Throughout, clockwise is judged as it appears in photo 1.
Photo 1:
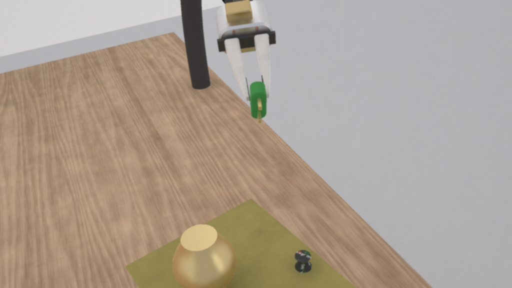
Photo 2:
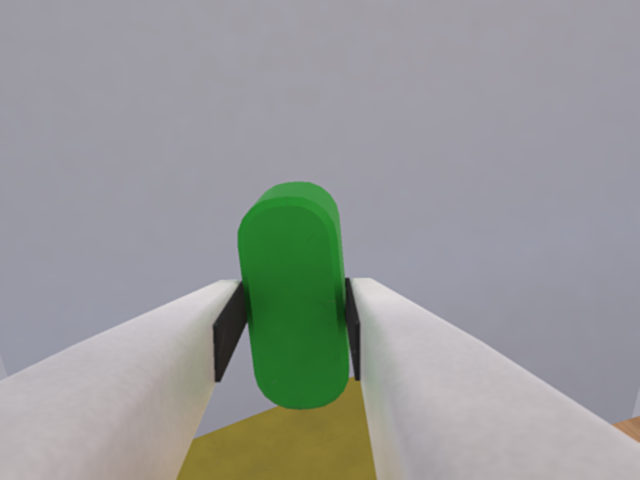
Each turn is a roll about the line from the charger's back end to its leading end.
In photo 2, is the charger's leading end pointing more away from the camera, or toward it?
Away
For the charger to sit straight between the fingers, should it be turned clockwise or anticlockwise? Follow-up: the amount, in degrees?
5° anticlockwise
